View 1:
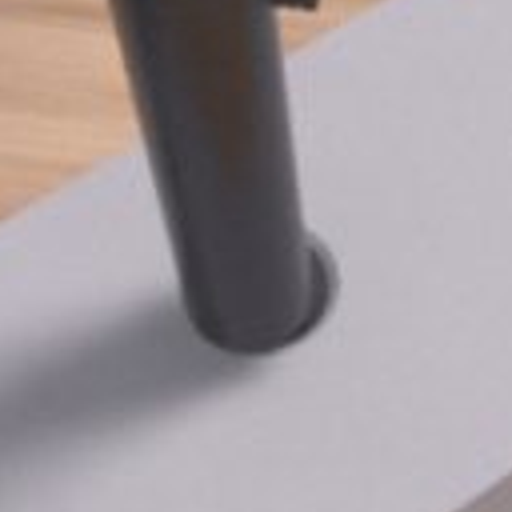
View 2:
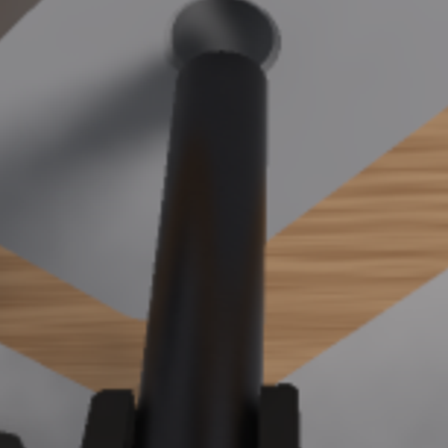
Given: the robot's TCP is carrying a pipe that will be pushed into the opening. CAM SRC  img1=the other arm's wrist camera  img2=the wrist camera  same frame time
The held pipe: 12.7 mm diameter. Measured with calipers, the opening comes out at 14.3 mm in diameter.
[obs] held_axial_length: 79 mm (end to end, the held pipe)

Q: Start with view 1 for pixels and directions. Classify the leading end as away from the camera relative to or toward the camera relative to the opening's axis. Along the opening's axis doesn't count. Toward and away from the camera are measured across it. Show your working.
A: View 1: leading end at (248, 295), opening at (260, 285)
View 2: leading end at (222, 87), opening at (222, 42)
Let g be the gap along the axis, d the offset away from view 1's camera, and s the offset to the right in view 1
s ≈ -1.4 mm
In view 1 it looks -0.8 mm out along the axis: 0.47 g + 0.88 d + 0.01 s = -0.8
In view 2 it looks 6.1 mm out along the axis: 0.62 g - 0.7 d - 0.36 s = 6.1
Solving: g = 5.0 mm, d = -3.6 mm
Answer: toward
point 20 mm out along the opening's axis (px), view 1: (243, 186)
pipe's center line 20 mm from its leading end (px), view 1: (229, 193)
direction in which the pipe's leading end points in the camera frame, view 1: [-0.02, 0.53, 0.85]
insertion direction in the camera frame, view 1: [-0.02, 0.53, 0.85]
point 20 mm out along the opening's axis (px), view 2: (215, 141)
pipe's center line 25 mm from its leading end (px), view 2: (212, 223)
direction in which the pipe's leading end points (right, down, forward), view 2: [-0.03, -0.59, 0.80]
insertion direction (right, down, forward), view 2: [-0.03, -0.59, 0.80]
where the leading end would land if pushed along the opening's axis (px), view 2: (223, 64)
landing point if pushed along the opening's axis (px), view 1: (252, 318)

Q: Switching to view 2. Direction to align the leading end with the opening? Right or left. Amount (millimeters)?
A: left, 0.4 mm

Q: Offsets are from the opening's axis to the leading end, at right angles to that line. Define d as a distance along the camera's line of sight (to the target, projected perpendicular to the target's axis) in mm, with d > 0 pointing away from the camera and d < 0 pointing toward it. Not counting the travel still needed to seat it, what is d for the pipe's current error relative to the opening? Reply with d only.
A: 3.8
